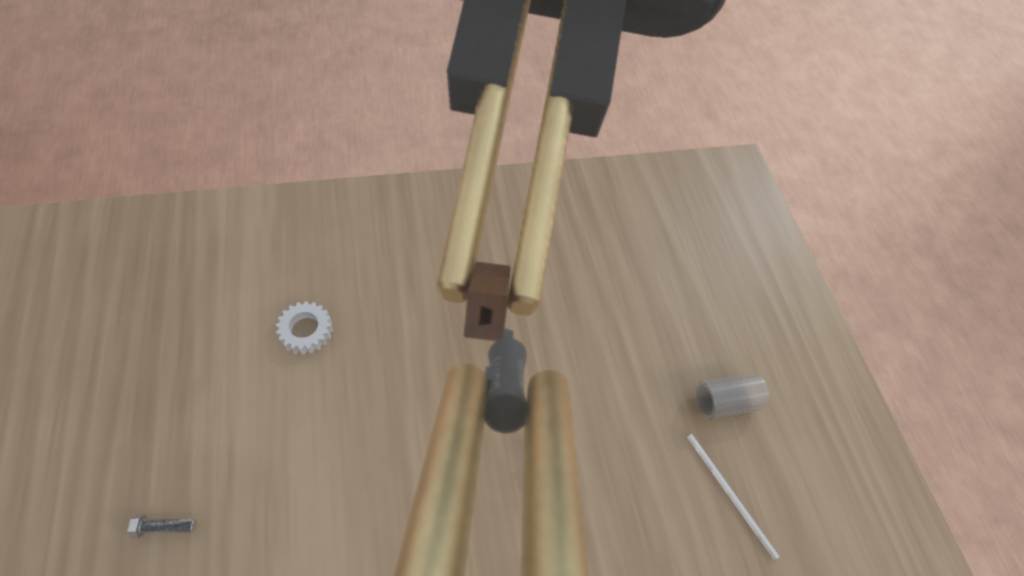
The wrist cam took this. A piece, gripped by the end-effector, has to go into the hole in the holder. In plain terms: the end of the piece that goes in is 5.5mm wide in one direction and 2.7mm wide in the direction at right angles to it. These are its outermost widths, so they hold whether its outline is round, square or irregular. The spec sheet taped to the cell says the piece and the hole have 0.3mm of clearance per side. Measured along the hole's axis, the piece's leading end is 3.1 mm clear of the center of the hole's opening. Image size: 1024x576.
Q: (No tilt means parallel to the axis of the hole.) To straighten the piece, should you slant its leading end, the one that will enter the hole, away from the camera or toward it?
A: away
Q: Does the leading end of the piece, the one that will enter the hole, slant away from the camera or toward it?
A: toward
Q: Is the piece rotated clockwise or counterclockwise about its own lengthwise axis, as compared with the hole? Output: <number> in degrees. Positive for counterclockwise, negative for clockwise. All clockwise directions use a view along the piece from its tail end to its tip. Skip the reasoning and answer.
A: 3
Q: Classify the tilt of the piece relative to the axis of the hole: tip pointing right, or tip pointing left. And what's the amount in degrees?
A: 1° left
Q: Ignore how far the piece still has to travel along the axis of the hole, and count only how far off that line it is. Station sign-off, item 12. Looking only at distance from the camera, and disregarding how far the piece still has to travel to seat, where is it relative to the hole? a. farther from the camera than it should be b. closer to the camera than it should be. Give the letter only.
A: a
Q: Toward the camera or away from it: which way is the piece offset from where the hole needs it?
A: Away
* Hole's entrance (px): (485, 317)
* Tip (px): (508, 336)
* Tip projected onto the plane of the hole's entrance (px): (508, 331)
